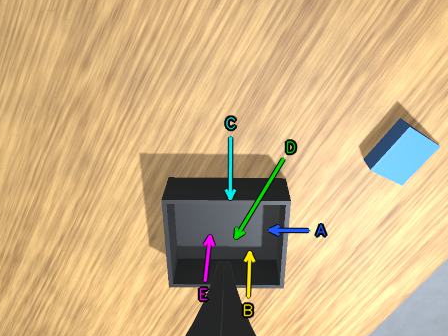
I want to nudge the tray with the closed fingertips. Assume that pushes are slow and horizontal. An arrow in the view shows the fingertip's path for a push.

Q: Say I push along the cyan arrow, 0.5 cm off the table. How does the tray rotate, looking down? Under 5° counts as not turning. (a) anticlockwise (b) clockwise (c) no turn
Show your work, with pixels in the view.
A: The push goes from (230, 137) to (230, 198).
In the view, it goes mostly down.
The center of mass is at (226, 230). Projected to the push's height, it's at (227, 224).
The push's line passes through the center of mass.
Pushing down, through the center of mass, slides it with almost no turn.
Answer: c
